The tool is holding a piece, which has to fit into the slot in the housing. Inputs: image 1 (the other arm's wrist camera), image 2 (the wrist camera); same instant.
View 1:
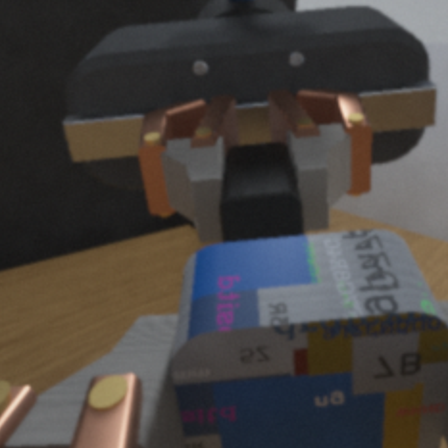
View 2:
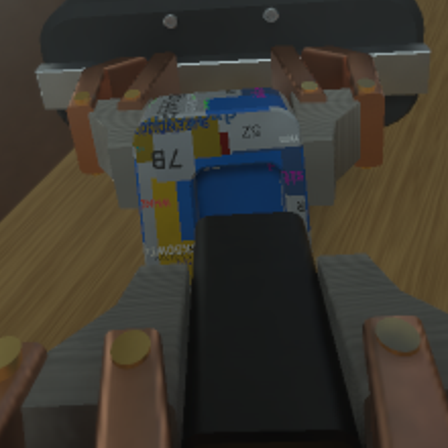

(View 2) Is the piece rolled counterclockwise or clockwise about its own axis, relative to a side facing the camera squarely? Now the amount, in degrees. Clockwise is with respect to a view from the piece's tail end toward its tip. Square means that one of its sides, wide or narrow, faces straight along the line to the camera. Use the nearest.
1° clockwise
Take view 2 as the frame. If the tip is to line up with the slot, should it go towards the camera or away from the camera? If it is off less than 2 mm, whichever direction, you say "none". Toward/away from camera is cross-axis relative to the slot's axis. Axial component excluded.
away
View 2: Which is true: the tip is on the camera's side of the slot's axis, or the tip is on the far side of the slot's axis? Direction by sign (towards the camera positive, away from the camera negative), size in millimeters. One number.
4.2
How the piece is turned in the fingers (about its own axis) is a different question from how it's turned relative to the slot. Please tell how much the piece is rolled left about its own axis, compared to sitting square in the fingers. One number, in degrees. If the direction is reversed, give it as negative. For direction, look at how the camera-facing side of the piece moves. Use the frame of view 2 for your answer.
0
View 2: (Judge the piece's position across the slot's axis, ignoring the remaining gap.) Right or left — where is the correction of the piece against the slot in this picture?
Left
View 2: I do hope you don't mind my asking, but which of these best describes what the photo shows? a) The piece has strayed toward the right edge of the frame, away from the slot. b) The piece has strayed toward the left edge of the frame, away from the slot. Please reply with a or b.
a
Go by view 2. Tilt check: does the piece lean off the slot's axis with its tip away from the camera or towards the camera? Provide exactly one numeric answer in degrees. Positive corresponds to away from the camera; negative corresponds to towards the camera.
-10
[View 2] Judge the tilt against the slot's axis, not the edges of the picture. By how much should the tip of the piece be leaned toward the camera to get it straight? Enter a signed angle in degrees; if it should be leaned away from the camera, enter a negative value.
-10°
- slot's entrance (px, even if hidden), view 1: x=278, y=336
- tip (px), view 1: x=263, y=233
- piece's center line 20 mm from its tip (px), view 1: x=260, y=192
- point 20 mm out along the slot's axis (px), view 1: x=269, y=253
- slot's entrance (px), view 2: x=241, y=211
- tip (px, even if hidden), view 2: x=251, y=257
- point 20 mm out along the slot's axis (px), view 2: x=247, y=272
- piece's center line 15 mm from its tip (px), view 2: x=259, y=340
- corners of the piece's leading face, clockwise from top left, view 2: x=197, y=216, x=300, y=211, x=304, y=296, x=206, y=299
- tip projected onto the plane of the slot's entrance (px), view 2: x=244, y=193
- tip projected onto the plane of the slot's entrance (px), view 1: x=271, y=321
